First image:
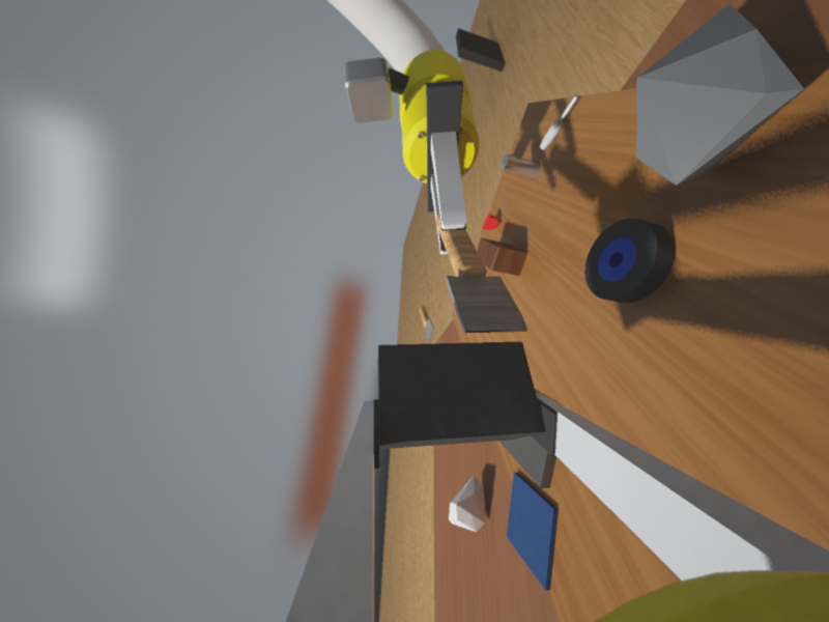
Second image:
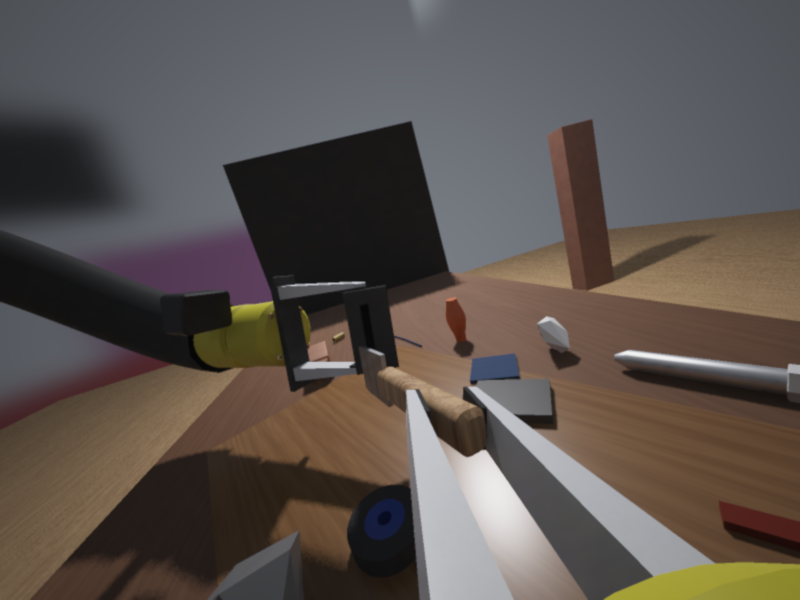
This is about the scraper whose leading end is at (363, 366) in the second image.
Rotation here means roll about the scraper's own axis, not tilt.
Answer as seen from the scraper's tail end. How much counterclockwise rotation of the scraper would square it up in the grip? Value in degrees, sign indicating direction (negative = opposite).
-10
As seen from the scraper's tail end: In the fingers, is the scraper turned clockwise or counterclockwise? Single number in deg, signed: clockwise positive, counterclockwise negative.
-10
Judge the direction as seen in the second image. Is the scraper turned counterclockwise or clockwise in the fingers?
Counterclockwise
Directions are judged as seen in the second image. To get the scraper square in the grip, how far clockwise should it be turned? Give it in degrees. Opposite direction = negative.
10
